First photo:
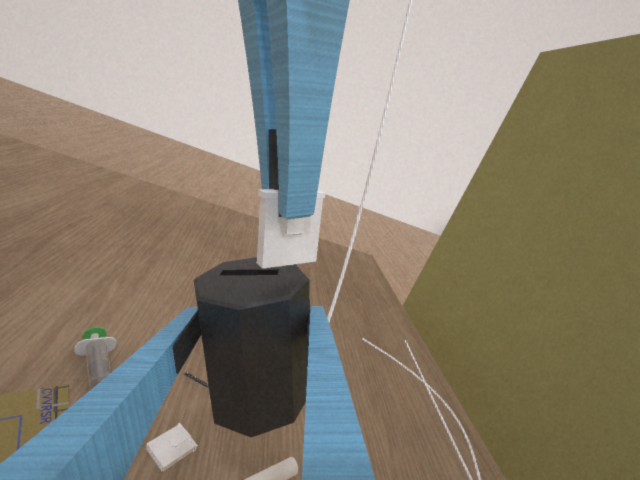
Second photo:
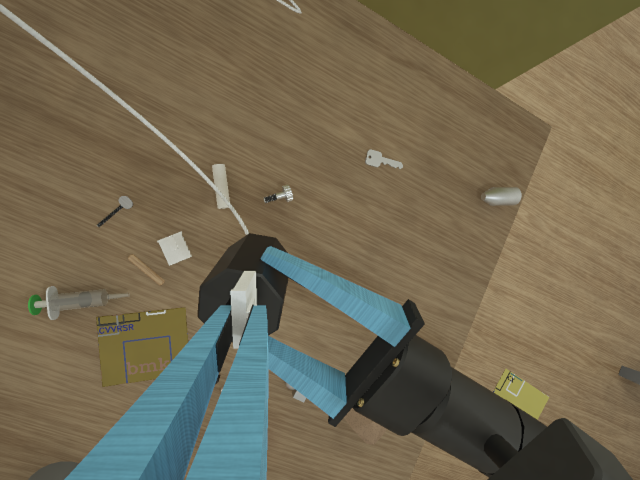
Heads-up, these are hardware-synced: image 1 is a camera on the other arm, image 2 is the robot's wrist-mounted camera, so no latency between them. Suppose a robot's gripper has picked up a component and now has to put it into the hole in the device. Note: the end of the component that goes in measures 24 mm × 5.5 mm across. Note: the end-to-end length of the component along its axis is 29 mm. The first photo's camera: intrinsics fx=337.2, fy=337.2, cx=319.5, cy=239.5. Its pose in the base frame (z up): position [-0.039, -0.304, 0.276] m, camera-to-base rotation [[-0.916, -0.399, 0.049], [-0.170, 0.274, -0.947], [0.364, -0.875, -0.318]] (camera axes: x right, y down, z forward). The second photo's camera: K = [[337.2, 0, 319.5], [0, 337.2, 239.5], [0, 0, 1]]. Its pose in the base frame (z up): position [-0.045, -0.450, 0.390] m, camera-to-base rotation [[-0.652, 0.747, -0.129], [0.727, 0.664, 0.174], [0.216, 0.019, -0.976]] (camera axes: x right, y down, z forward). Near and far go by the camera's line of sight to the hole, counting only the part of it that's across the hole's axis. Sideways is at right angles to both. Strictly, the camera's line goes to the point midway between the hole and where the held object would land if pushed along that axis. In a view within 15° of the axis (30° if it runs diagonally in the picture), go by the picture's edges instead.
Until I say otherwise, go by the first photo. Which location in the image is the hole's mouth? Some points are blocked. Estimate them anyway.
[249, 272]
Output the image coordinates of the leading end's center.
[287, 262]
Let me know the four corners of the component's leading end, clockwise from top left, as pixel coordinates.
[256, 263], [309, 257], [316, 262], [262, 269]
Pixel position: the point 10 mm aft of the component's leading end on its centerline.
[289, 239]
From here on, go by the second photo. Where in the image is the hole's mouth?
[230, 307]
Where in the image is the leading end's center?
[250, 293]
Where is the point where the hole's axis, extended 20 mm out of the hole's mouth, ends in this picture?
[219, 329]
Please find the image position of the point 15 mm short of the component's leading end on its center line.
[245, 306]
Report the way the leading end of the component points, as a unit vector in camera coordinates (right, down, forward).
[-0.03, -0.22, 0.98]
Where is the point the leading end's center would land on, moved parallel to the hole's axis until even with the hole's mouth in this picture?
[253, 288]
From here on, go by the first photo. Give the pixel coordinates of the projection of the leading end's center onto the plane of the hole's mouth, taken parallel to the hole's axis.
[287, 276]
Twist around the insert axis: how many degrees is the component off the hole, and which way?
32°, counterclockwise
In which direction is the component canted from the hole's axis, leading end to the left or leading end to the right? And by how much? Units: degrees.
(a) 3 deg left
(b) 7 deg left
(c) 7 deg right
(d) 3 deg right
b
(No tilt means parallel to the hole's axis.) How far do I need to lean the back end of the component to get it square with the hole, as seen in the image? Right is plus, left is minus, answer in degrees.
-7°
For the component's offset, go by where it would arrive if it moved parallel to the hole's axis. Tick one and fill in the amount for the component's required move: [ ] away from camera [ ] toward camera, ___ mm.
Away from camera, 7.1 mm
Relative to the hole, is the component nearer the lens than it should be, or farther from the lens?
Nearer
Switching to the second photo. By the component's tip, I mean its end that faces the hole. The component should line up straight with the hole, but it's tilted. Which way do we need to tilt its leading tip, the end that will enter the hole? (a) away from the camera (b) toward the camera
b
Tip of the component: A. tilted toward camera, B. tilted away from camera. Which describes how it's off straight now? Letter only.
B
